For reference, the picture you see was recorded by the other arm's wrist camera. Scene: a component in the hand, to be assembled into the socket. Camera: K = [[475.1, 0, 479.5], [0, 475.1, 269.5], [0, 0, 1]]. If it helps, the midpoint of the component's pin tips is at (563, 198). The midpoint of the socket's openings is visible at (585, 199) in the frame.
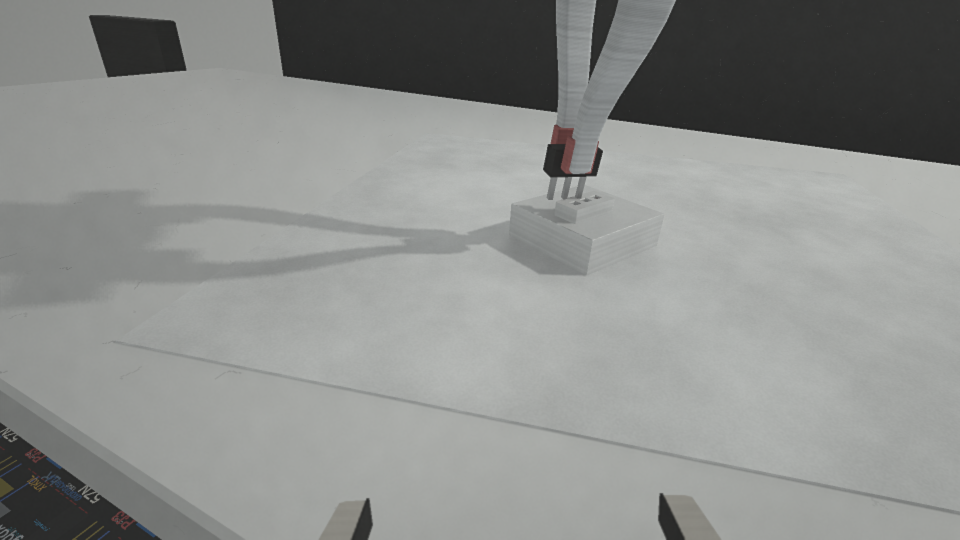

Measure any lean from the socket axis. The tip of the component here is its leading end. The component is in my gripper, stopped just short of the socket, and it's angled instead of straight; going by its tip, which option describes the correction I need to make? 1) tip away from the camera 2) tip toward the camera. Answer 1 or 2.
2
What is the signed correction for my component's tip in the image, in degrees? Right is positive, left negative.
5°
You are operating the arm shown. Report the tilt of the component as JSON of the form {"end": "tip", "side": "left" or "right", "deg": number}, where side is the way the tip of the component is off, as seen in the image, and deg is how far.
{"end": "tip", "side": "left", "deg": 5}
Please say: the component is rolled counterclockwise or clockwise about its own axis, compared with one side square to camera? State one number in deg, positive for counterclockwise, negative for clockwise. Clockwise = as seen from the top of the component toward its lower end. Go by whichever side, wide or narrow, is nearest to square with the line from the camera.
31
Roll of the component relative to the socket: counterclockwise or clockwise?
clockwise
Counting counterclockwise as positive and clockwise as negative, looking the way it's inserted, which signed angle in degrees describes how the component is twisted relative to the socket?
-21°
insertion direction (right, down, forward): [-0.04, 0.88, 0.48]
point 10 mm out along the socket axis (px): (588, 180)
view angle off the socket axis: 71 degrees
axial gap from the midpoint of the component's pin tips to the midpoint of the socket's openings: 0.6 mm
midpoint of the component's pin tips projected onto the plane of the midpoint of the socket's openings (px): (563, 199)
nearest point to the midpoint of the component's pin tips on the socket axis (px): (585, 198)
